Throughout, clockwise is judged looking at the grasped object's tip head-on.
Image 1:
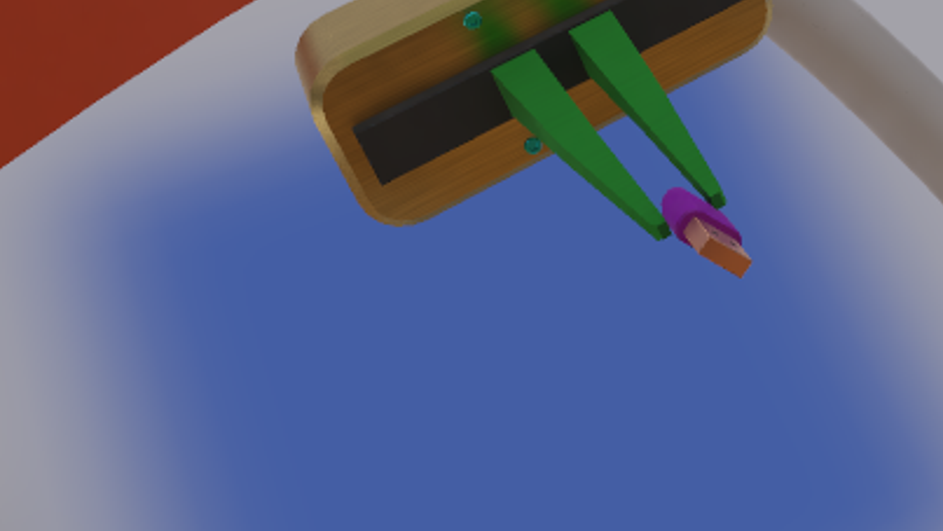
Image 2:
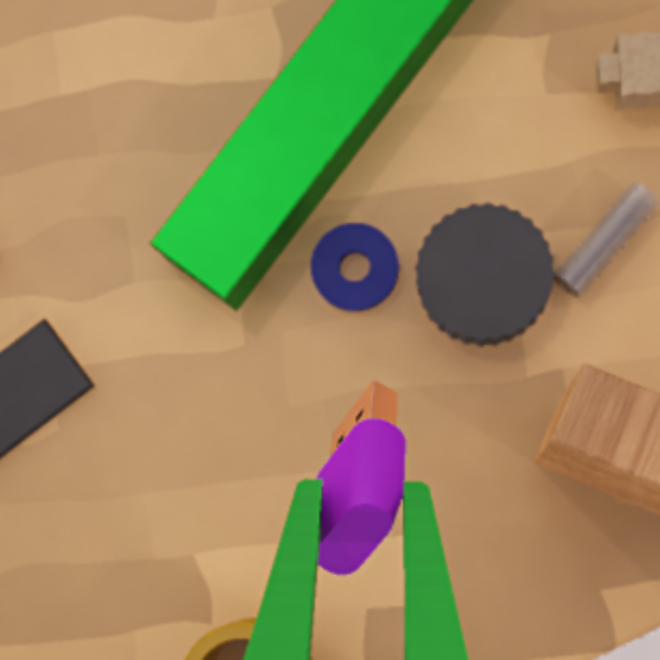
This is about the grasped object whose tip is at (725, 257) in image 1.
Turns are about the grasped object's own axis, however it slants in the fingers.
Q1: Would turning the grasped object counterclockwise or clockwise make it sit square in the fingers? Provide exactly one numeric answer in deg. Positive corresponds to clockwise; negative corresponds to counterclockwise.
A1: +31

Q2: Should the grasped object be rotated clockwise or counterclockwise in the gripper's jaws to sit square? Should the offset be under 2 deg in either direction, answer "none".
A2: Clockwise
